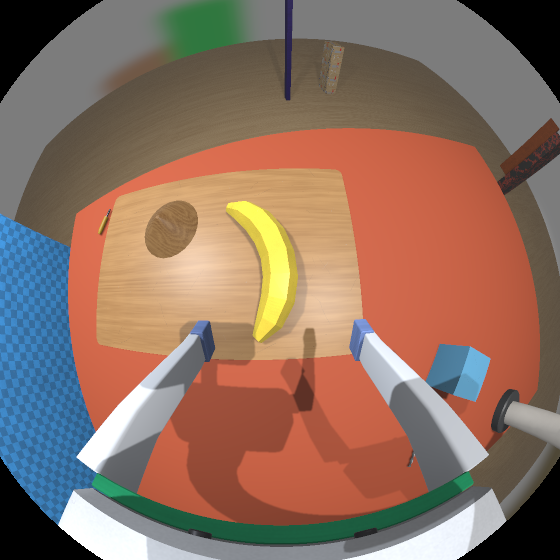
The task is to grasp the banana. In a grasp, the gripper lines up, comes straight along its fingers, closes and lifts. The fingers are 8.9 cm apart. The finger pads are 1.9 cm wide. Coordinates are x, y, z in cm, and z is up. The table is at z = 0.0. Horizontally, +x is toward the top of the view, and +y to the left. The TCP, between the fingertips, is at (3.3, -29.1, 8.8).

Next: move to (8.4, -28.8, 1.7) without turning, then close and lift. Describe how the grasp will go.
It's held firmly, and lifts cleanly.

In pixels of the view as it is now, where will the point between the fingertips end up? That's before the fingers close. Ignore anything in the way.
(279, 278)

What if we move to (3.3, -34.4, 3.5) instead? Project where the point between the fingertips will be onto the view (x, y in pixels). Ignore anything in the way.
(341, 330)

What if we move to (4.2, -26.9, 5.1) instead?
(254, 320)

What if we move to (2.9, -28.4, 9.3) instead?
(271, 343)

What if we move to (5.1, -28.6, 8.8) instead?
(274, 307)
